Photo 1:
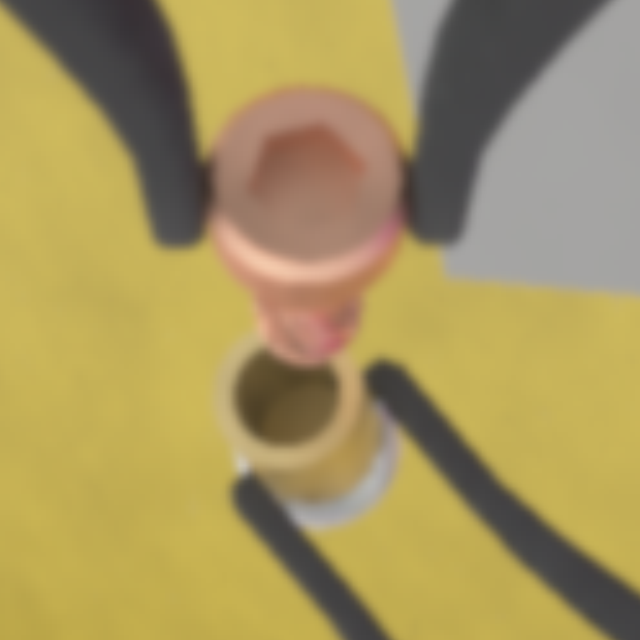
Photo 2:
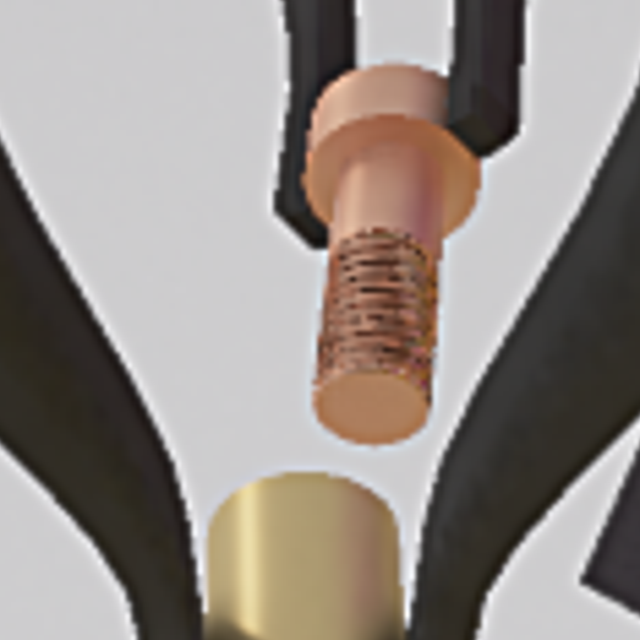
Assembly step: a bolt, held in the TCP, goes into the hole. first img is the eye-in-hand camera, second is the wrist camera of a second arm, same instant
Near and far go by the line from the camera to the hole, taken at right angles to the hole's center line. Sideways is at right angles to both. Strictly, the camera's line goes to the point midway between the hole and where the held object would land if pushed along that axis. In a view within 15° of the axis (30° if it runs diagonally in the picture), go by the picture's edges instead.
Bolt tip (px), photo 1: (308, 312)
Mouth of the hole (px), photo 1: (286, 393)
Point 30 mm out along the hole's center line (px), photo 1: (231, 306)
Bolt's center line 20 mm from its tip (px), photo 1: (307, 239)
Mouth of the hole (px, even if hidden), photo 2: (303, 539)
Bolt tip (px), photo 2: (370, 409)
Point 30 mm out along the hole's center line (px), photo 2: (296, 279)
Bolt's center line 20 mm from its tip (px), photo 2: (387, 234)
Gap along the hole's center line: 14.2 mm
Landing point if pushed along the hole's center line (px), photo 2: (378, 540)
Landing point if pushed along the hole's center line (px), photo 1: (328, 353)

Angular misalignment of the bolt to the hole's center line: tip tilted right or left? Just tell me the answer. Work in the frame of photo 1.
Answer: Left

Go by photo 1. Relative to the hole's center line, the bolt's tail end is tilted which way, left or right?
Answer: Right

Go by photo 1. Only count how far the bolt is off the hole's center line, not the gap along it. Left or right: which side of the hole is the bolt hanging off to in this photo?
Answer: right

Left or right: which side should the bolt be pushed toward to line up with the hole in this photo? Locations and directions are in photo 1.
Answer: left

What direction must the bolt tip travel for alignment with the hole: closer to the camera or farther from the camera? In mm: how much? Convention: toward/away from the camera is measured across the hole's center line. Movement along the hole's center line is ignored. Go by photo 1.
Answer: 1.4 mm closer

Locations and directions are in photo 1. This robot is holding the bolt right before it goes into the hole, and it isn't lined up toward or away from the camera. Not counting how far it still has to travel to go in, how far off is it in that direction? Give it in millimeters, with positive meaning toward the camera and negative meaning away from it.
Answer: -1.4 mm

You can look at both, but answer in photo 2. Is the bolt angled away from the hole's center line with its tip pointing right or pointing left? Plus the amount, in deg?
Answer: 7° left

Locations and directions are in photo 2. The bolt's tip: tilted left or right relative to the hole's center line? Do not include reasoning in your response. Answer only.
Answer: Left
